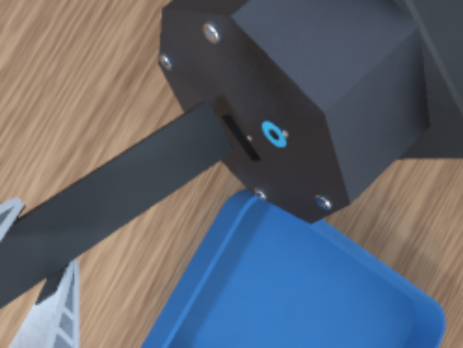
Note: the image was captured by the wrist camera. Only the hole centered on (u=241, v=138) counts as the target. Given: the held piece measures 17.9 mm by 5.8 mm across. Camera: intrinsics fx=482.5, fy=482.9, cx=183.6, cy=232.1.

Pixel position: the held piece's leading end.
[218, 126]
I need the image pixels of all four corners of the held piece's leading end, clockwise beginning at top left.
[201, 101], [209, 99], [235, 150], [227, 150]
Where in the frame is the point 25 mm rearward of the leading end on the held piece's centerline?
[154, 168]
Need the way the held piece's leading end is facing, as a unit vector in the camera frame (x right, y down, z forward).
[0.80, -0.56, 0.22]
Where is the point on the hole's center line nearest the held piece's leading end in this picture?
[224, 153]
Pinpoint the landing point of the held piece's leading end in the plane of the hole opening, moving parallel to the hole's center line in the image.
[236, 110]
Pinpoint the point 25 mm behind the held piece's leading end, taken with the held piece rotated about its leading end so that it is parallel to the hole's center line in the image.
[160, 176]
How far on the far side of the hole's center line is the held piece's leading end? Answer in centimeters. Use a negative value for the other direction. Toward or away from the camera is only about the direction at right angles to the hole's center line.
-1.20
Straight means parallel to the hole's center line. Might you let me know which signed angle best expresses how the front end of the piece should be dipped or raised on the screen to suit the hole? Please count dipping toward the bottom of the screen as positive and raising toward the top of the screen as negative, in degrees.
-7°
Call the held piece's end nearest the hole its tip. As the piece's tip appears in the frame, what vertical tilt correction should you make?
Tip tilted up
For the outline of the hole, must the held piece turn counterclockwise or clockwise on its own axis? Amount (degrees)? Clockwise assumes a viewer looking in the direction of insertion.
counterclockwise, 2 degrees
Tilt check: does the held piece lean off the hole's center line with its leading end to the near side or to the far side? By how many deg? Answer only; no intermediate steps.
far side, 2 degrees
